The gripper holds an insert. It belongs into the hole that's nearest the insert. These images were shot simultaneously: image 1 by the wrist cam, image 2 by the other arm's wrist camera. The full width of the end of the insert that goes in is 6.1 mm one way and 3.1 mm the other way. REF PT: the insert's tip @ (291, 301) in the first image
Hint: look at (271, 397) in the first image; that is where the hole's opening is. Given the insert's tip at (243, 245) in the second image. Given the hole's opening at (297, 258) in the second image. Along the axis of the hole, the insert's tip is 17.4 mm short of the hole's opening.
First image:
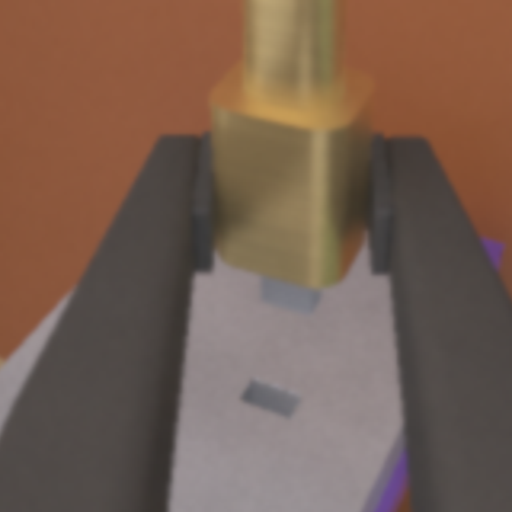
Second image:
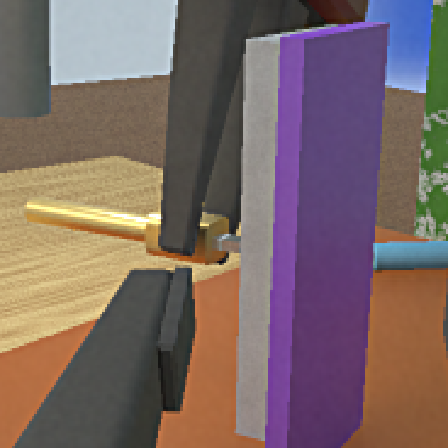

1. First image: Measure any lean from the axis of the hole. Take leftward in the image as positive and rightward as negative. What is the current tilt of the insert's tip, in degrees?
-2°
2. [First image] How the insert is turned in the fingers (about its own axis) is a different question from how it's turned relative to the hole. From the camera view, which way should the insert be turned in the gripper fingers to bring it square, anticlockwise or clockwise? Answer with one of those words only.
anticlockwise
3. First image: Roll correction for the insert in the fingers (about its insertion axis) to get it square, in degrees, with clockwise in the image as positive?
-22°
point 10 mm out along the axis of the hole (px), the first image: (273, 341)
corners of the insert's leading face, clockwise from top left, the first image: (271, 285), (321, 299), (311, 316), (260, 302)
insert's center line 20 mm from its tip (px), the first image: (292, 152)
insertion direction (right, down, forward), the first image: [-0.05, 0.84, 0.54]
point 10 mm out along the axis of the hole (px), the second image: (264, 252)
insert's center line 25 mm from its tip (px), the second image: (165, 231)
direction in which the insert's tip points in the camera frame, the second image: [0.93, 0.16, -0.33]
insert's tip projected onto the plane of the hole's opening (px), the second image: (300, 256)
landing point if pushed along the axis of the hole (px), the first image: (285, 403)
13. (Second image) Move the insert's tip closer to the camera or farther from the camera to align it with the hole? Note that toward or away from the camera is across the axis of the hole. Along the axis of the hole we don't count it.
closer
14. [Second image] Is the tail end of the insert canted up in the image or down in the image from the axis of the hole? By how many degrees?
1° down
